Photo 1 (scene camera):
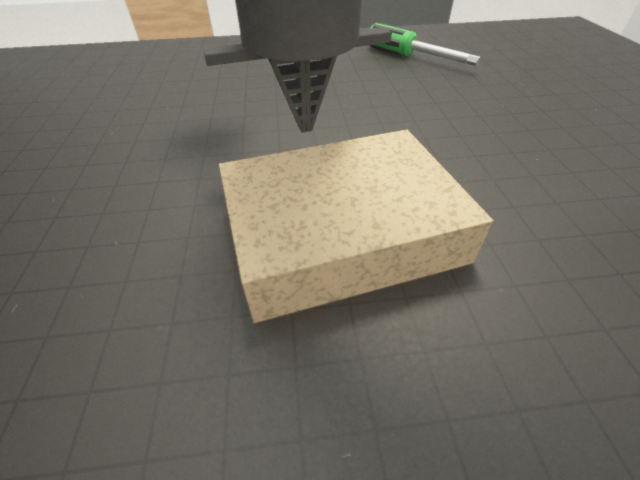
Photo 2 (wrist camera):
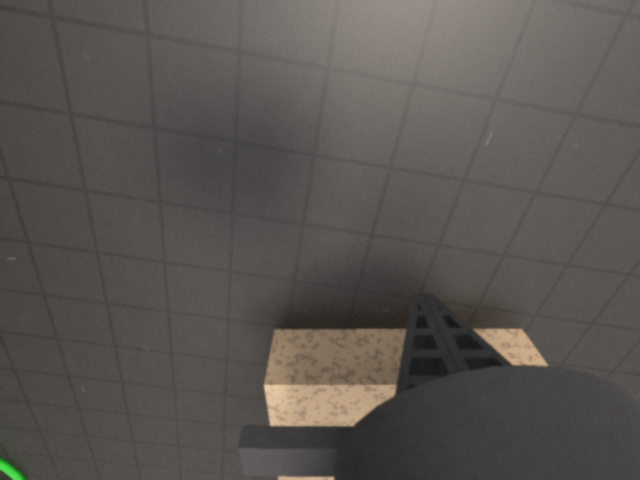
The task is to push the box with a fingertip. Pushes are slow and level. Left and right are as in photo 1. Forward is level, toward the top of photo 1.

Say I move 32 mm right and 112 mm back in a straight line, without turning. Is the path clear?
No.
